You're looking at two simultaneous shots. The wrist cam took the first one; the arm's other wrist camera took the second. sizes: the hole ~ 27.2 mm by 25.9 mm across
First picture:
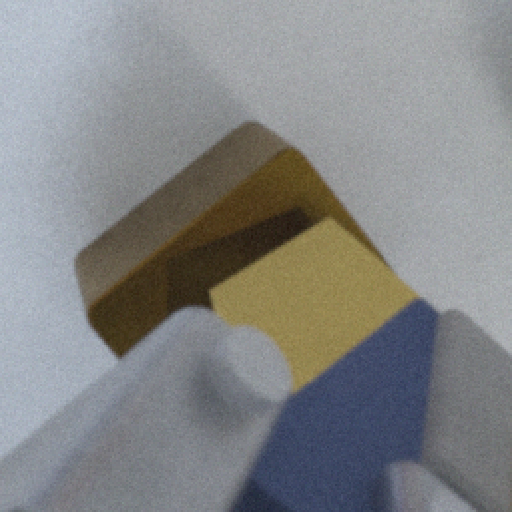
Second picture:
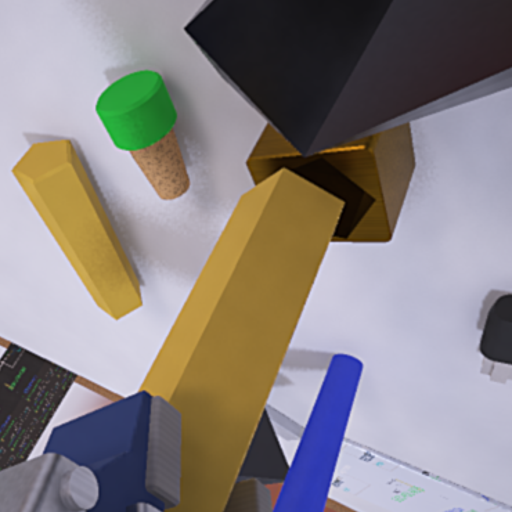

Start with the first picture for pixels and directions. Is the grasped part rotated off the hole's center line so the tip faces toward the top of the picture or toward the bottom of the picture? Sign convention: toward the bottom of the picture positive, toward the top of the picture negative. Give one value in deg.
0

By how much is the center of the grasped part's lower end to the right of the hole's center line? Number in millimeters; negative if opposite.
5

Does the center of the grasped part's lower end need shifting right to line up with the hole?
no

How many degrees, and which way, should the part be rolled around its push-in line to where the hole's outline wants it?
10° clockwise.

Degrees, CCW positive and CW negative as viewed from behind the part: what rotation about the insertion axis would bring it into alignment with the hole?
-10°
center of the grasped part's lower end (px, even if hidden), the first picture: (312, 328)
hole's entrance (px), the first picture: (264, 319)
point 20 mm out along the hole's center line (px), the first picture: (297, 365)
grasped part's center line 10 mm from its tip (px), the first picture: (331, 350)
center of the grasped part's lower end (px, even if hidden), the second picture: (294, 207)
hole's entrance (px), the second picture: (318, 201)
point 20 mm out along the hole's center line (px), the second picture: (292, 261)
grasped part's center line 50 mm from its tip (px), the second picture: (216, 379)
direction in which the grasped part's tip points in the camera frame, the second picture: [0.42, -0.80, 0.43]
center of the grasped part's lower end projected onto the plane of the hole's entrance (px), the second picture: (300, 193)
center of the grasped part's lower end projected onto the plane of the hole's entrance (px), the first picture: (304, 317)
